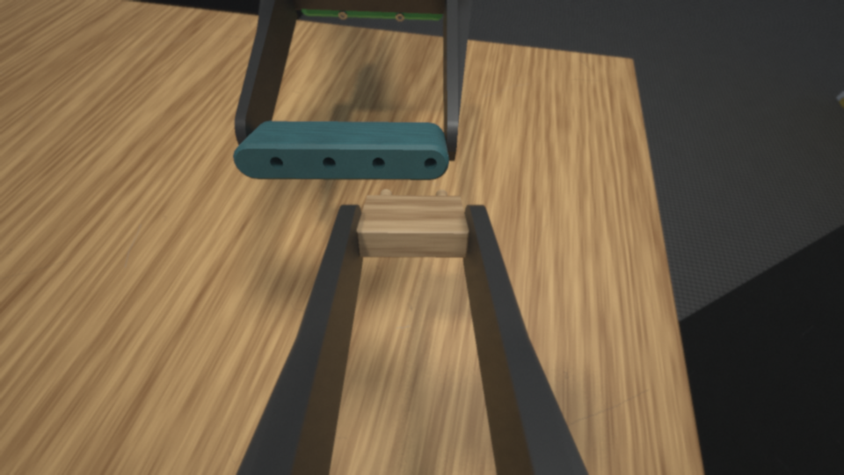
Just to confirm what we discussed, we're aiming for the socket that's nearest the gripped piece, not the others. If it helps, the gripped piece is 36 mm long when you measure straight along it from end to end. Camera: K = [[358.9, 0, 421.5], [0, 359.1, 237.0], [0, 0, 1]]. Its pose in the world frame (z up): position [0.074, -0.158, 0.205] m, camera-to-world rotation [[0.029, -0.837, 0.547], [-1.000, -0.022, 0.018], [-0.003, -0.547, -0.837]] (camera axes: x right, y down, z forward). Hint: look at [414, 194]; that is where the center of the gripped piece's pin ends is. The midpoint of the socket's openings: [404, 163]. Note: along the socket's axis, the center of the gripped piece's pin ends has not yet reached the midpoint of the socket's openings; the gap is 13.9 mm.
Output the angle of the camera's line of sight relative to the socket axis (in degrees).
24°
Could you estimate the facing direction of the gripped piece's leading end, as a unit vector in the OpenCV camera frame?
[-0.01, -0.51, 0.86]
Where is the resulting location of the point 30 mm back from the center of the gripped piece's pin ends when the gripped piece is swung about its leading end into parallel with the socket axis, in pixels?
[413, 241]
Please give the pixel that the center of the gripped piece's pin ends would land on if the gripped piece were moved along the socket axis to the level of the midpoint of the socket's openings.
[414, 177]
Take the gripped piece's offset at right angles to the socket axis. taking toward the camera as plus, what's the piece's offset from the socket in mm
-5.8 mm
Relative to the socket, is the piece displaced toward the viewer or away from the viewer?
Away from the viewer
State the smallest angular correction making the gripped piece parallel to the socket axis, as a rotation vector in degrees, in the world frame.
[0, -5, 0]
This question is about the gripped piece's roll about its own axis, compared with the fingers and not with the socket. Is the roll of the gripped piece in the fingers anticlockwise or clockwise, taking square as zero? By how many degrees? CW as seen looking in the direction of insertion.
0°
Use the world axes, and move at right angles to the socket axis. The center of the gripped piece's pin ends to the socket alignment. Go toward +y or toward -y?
+y
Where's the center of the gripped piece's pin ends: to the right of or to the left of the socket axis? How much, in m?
Right, 0.0039 m
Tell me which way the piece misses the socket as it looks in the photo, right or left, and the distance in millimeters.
Right, 3.9 millimeters
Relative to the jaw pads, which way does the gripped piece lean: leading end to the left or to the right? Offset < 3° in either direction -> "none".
none
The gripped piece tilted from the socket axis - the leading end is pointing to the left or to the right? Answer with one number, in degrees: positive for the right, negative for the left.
1
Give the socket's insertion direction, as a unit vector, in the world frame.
[0.93, 0.04, -0.36]
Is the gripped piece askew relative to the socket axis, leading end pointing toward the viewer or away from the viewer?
Away
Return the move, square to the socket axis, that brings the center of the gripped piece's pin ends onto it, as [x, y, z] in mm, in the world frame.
[2.0, 3.7, 5.7]
